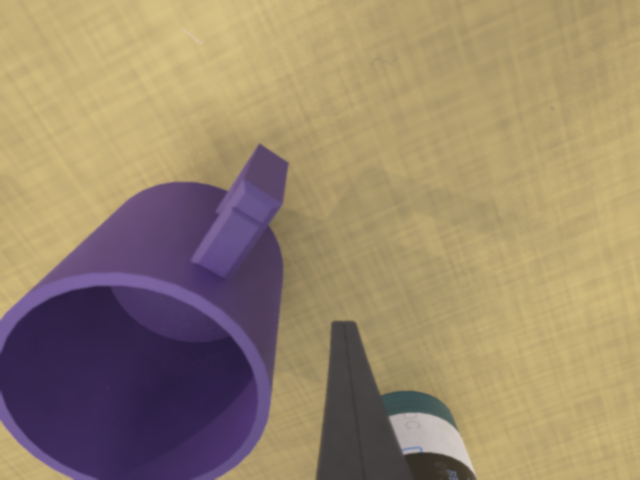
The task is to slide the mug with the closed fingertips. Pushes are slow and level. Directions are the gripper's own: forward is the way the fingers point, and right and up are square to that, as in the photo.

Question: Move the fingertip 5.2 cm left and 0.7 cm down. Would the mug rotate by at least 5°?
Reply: No

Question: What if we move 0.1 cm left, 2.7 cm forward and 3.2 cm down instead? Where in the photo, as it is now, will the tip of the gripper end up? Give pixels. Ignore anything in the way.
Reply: (332, 356)

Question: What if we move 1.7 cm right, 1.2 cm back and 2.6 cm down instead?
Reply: (400, 424)
